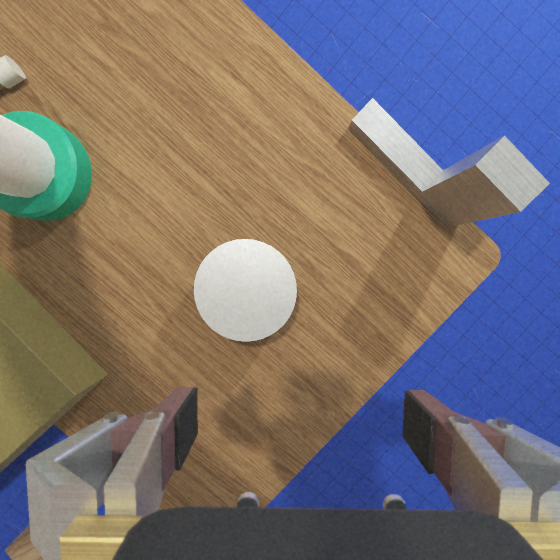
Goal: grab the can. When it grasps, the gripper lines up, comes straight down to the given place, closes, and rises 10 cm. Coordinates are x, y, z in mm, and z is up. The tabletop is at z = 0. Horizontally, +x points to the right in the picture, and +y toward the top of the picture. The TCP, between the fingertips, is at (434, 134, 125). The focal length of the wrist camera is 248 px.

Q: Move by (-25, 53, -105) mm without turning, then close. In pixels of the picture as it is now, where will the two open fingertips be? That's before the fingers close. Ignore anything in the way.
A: (207, 282) and (317, 283)

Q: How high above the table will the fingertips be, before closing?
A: 20 mm

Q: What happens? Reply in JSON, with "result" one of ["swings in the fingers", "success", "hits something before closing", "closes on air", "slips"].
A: {"result": "hits something before closing"}

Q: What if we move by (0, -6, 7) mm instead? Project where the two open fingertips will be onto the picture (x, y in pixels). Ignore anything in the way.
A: (192, 433) and (410, 436)

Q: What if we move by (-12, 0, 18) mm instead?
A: (153, 438) and (396, 441)

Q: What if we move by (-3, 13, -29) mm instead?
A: (209, 360) and (374, 362)

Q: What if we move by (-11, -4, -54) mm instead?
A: (208, 370) and (348, 371)
